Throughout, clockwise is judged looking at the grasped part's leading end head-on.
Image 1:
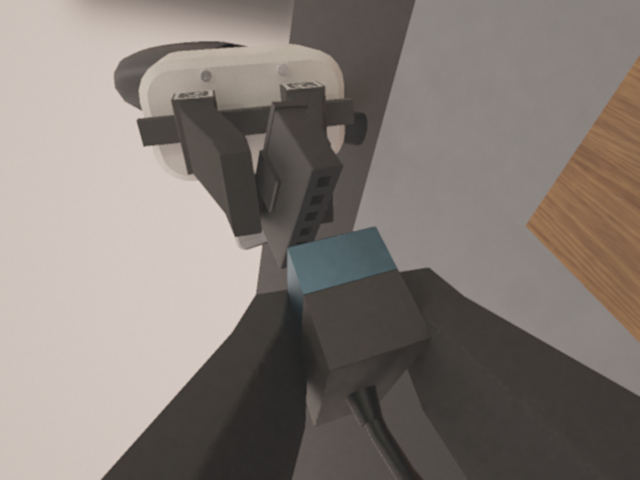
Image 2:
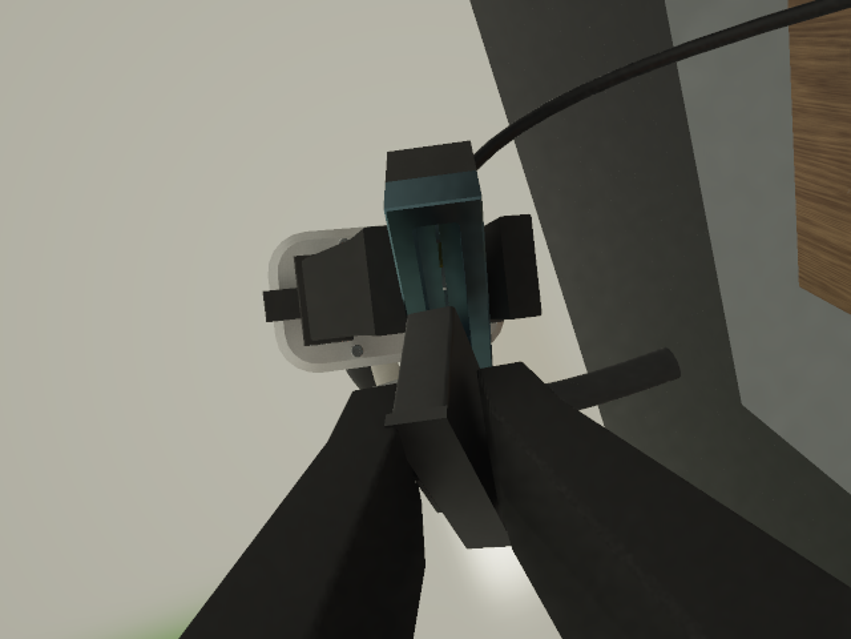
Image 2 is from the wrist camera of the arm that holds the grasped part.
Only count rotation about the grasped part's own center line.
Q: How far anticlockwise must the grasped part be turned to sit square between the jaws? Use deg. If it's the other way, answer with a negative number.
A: 12
